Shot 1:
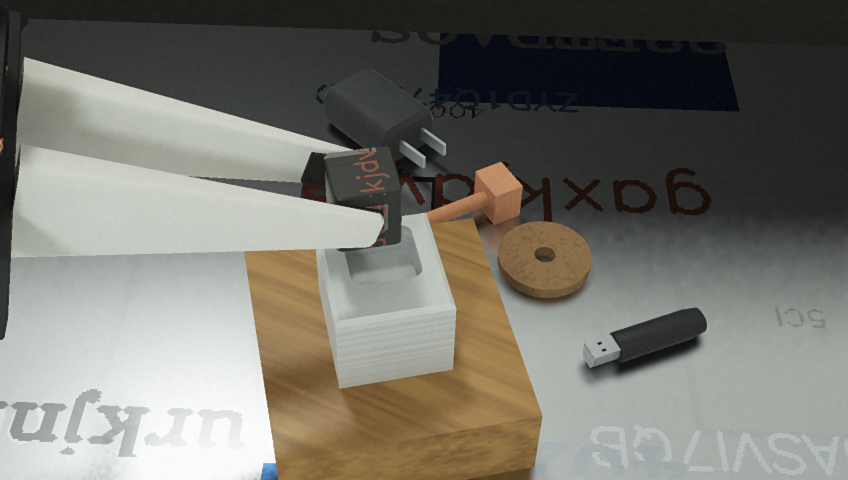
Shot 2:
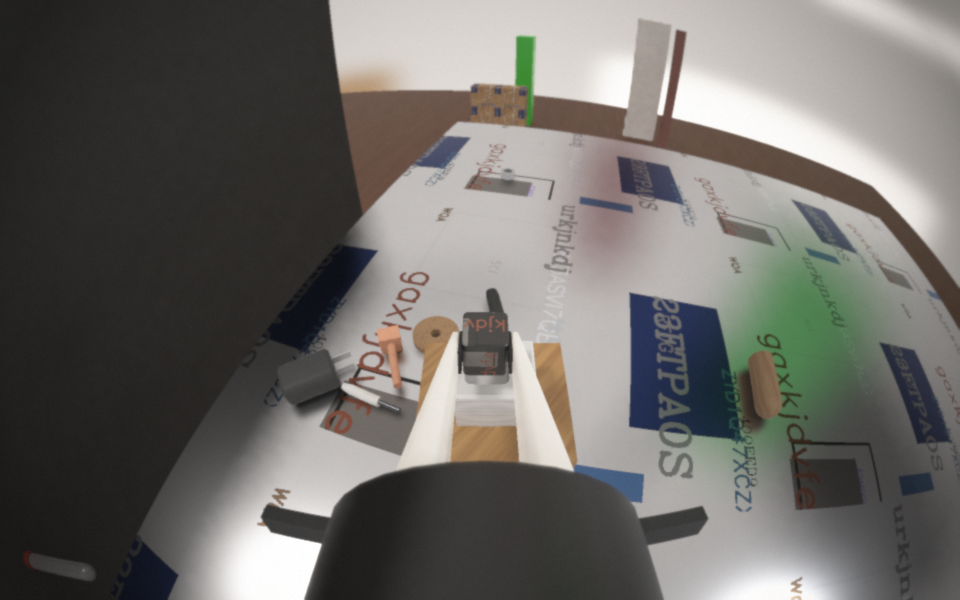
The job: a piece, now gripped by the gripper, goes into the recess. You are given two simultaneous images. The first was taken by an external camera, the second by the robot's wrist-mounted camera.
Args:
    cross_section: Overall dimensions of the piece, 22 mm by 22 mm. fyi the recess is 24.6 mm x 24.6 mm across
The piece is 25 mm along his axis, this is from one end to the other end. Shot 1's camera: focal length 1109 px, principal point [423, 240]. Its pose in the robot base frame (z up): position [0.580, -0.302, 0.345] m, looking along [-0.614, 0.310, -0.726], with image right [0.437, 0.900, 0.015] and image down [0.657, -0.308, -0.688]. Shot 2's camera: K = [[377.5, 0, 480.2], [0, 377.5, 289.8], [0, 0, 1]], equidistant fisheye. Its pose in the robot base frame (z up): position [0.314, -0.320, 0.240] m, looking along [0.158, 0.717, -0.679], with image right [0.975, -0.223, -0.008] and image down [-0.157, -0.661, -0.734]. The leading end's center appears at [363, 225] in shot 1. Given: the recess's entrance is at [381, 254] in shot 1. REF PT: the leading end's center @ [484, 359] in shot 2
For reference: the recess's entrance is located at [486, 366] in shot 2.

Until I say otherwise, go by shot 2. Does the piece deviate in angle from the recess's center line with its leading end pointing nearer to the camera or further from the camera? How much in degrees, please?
nearer, 1 degree

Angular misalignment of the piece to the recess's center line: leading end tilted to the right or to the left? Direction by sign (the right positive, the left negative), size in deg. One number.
-1

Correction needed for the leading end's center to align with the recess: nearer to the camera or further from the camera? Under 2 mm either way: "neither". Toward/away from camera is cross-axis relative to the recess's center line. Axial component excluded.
further

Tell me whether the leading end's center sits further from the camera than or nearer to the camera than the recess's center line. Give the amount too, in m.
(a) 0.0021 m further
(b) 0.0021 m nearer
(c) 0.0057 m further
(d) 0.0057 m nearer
d

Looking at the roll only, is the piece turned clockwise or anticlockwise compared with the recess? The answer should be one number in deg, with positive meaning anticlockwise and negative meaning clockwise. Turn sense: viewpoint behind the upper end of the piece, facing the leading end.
0
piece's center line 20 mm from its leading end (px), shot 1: [362, 182]
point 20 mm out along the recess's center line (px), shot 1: [381, 213]
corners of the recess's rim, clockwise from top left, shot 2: [465, 348], [507, 348], [509, 384], [464, 384]
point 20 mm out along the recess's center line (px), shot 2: [487, 343]
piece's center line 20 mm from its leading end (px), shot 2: [485, 334]
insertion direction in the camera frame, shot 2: [0.01, 0.73, 0.68]
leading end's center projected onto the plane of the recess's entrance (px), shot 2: [484, 374]
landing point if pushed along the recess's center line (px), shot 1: [364, 254]
